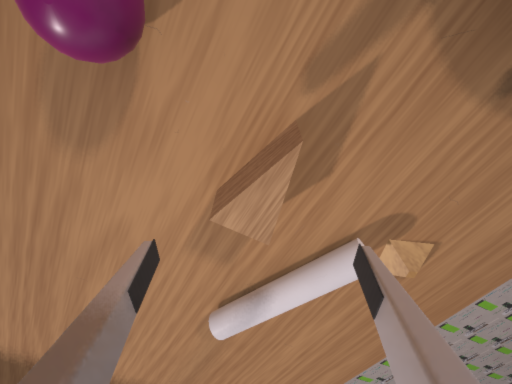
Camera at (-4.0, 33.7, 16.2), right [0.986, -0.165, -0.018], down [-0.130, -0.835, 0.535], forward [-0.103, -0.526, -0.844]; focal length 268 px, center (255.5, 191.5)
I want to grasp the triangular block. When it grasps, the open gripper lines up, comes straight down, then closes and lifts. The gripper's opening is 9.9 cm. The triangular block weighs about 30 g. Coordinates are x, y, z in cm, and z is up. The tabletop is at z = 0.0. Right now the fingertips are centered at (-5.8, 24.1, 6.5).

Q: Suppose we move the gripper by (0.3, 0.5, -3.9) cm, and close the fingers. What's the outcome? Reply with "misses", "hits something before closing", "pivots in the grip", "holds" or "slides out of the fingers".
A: holds

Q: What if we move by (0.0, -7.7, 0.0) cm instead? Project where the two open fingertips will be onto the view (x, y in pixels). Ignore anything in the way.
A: (199, 334) and (351, 338)

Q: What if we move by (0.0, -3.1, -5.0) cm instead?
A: (195, 230) and (333, 233)
